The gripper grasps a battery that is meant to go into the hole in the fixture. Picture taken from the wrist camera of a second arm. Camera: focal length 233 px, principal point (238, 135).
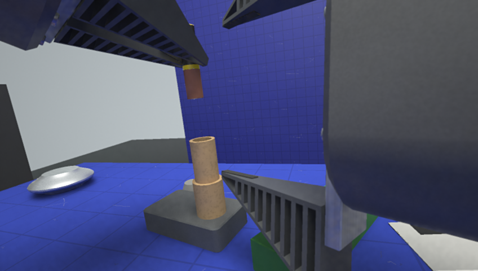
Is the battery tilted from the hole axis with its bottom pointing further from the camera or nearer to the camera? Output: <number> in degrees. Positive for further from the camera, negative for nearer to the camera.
0

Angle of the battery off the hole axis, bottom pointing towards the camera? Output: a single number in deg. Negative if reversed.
0

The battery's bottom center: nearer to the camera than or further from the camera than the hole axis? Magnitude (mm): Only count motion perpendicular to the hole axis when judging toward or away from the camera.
Hard to tell from this view: probably between 12.0 mm nearer and 3.0 mm further. I'd look again from closer, or from another side.
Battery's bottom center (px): (195, 98)
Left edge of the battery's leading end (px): (187, 99)
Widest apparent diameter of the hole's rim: 19 px
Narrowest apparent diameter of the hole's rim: 4 px
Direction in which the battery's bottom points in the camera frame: [0.10, 0.98, 0.19]
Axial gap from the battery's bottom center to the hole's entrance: 27.1 mm
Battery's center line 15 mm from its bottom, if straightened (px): (192, 74)
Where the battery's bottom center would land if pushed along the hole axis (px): (201, 139)
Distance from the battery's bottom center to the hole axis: 0.8 mm
